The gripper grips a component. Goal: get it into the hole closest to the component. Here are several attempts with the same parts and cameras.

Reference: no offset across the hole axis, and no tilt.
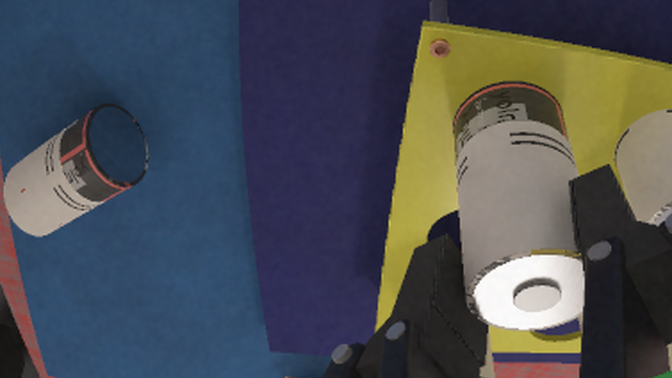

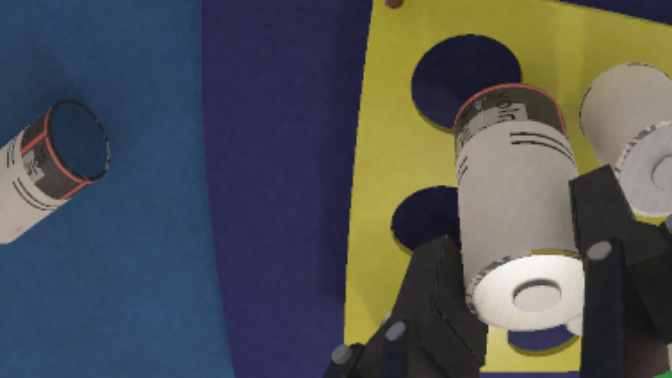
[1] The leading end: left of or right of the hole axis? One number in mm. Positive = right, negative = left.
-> 8

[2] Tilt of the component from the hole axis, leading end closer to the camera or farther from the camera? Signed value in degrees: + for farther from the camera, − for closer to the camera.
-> -9

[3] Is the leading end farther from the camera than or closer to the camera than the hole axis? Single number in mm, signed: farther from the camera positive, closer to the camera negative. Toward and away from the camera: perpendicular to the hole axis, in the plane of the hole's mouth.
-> 14

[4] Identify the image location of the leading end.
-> [508, 126]

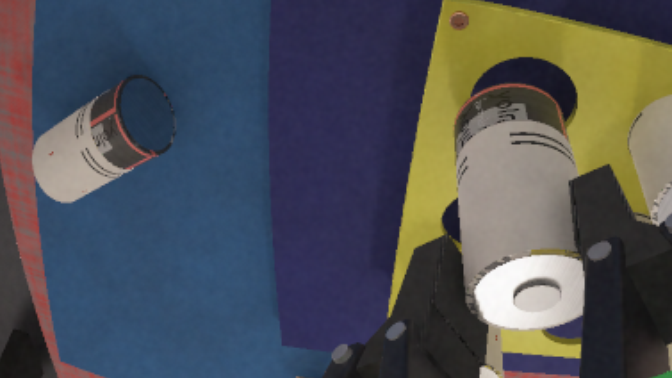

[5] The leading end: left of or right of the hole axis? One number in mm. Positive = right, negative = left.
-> -5

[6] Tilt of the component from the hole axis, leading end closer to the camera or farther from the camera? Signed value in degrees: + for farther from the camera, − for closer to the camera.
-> -5

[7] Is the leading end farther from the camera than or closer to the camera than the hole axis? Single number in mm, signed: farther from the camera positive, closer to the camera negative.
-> 2

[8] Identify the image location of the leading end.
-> [508, 126]

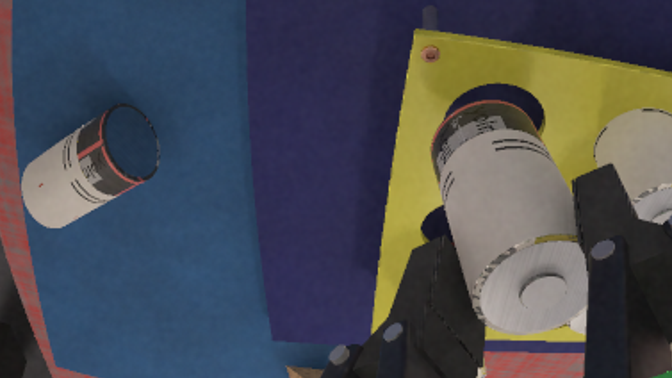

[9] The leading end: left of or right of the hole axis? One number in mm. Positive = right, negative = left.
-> -4

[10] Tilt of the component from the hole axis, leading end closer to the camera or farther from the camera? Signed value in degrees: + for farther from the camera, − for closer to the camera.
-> 7

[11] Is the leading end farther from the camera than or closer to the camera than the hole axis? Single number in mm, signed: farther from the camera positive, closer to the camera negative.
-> -4

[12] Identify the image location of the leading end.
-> [483, 146]

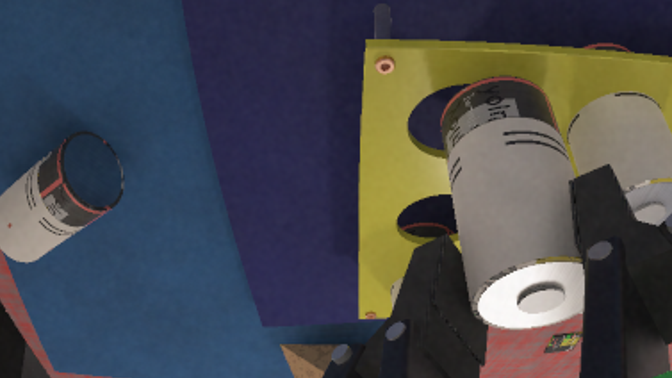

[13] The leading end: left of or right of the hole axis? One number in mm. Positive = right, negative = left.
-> 11

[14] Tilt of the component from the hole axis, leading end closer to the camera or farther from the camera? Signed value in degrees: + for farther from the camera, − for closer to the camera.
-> 3

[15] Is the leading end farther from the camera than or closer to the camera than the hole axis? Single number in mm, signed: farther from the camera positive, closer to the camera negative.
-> -6

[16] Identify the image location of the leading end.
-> [496, 118]

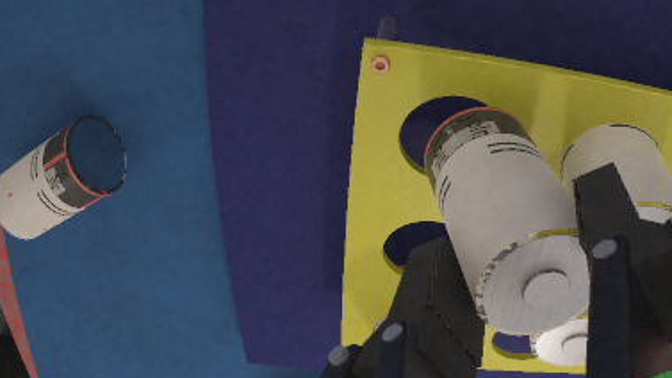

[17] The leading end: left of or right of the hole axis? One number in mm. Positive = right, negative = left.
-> 7

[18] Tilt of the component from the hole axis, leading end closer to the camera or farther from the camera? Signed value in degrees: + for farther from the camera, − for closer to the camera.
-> 8

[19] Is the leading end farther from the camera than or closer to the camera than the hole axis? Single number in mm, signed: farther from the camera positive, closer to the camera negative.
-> 3

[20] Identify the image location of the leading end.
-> [476, 154]

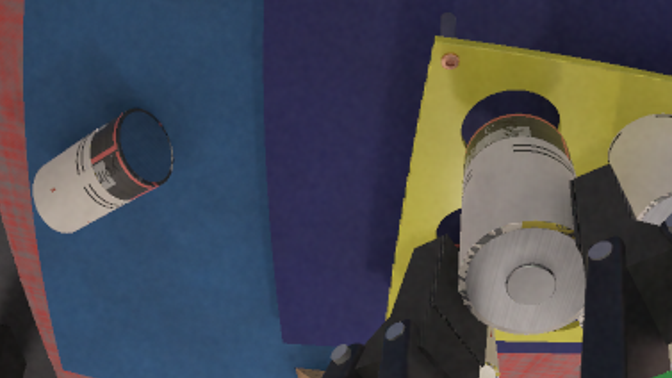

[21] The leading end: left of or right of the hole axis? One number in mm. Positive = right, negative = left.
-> 0

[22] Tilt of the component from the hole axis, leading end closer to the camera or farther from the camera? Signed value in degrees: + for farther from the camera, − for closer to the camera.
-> 17

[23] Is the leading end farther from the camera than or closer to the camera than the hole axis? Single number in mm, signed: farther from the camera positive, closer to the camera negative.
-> 0

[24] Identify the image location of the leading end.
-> [517, 161]

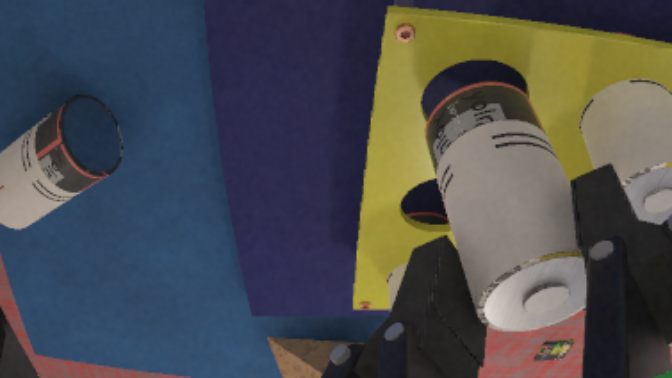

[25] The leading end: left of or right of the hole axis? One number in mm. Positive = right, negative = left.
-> 0

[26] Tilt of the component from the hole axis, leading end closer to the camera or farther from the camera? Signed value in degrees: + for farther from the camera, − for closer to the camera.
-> 2

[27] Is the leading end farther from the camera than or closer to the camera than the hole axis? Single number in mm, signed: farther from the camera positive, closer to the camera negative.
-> 0

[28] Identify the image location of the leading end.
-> [479, 125]
